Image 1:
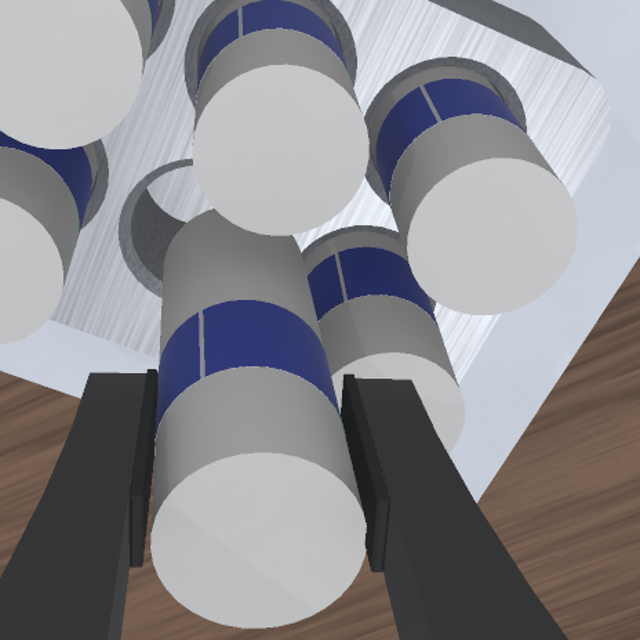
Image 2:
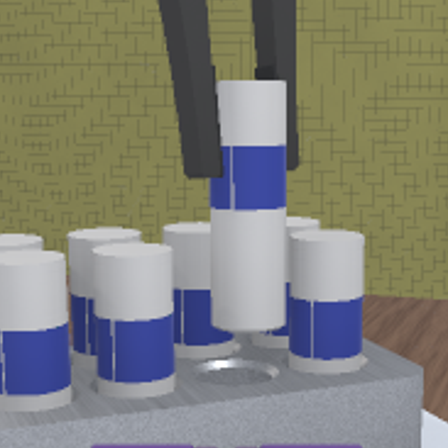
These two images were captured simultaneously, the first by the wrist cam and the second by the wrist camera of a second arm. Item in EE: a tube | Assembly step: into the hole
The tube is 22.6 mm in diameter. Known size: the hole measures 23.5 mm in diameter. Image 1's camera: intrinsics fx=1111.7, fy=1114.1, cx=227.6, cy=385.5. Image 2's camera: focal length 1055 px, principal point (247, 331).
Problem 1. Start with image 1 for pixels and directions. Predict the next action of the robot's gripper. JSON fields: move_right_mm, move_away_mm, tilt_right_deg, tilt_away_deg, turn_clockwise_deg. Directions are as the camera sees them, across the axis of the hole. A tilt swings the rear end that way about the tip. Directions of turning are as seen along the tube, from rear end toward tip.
{"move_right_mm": -6.0, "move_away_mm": -0.1, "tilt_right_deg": -2, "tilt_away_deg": 2, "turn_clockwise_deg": 0}
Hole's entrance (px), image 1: (198, 235)
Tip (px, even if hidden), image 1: (233, 270)
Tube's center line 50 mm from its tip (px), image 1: (248, 430)
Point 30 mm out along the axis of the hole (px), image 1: (193, 315)
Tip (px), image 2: (248, 326)
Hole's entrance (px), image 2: (234, 371)
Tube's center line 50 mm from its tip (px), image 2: (247, 160)
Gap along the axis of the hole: 13 mm
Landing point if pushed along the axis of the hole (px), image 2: (248, 368)
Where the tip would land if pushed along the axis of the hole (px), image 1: (232, 237)
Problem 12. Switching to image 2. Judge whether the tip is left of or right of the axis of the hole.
Right
